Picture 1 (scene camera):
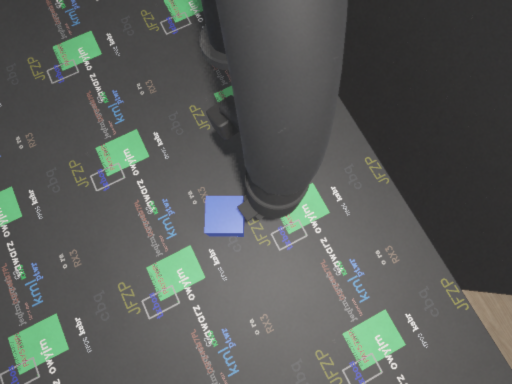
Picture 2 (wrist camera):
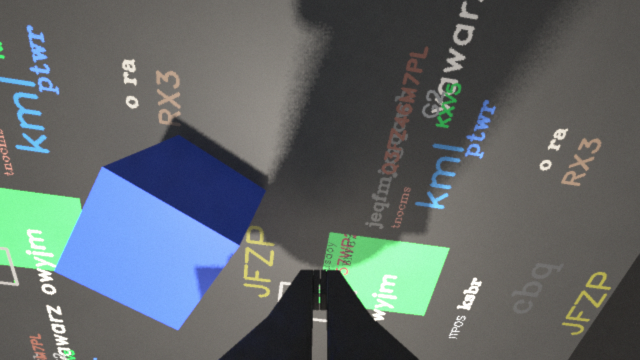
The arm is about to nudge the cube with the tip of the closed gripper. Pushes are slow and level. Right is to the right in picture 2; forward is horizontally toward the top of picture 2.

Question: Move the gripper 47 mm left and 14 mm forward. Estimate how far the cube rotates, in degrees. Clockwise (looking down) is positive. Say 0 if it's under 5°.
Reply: 0
